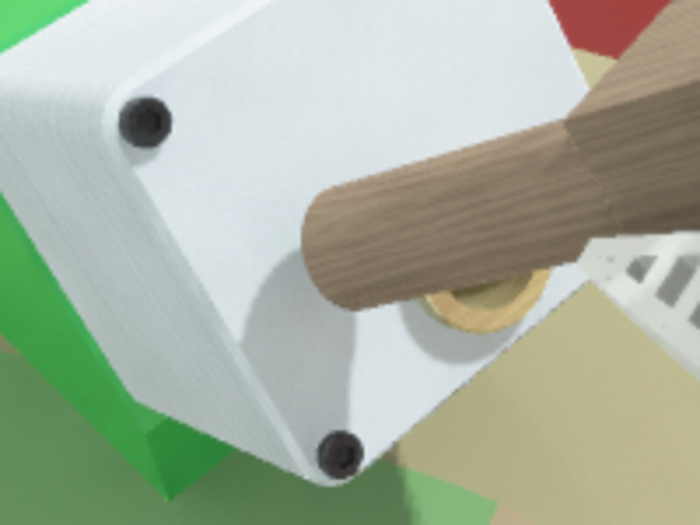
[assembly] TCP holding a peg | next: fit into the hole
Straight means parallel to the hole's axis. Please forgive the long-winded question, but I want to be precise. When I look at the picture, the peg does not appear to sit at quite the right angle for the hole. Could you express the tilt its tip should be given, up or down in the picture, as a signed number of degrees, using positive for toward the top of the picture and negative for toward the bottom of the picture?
+18.2°
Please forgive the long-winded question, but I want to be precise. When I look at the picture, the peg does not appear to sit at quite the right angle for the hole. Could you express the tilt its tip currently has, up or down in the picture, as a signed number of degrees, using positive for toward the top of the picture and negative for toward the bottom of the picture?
-18.2°
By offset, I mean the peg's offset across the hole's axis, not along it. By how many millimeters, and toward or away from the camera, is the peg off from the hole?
26 mm toward the camera.
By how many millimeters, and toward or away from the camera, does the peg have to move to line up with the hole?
26 mm away from the camera.
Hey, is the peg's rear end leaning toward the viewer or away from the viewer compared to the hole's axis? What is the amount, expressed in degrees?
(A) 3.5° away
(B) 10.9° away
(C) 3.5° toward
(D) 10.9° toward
B
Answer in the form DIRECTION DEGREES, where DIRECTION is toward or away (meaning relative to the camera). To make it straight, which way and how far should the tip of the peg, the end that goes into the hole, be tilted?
away 10.9
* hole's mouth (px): [489, 251]
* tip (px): [349, 248]
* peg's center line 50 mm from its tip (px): [638, 172]
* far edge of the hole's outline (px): [537, 260]
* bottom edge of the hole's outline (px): [477, 310]
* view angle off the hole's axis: 34.8°
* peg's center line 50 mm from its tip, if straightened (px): [569, 295]
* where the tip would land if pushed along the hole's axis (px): [333, 244]
